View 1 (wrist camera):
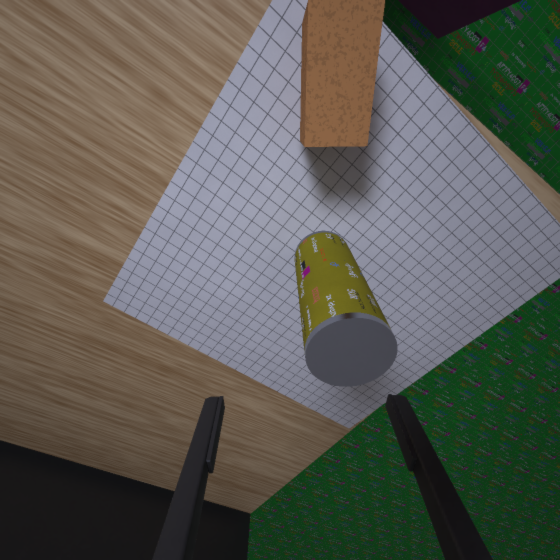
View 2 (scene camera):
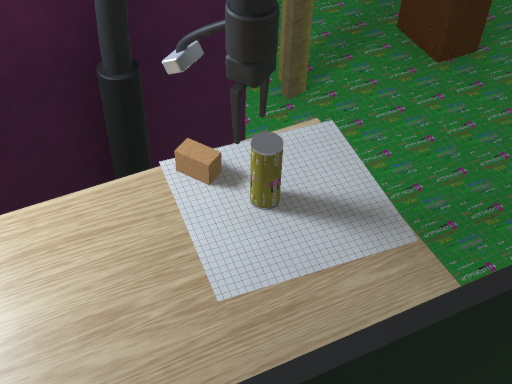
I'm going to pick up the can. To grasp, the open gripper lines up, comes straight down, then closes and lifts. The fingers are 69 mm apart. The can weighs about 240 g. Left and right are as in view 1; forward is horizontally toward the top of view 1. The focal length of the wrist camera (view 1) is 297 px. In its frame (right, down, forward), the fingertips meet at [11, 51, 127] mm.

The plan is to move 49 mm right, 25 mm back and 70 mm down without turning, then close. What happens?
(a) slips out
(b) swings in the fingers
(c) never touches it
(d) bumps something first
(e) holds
d

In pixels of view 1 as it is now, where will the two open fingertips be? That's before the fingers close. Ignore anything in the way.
[317, 337] and [420, 336]
